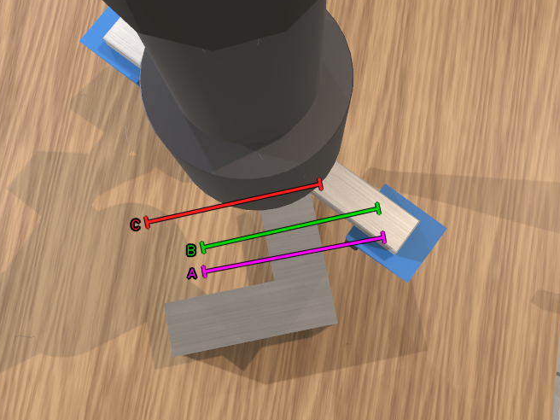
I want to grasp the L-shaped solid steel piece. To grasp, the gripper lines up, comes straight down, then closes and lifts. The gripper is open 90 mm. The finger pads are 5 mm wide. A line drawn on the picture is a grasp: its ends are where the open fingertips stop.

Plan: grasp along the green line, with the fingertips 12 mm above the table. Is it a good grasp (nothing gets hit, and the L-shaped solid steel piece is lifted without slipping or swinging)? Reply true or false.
true
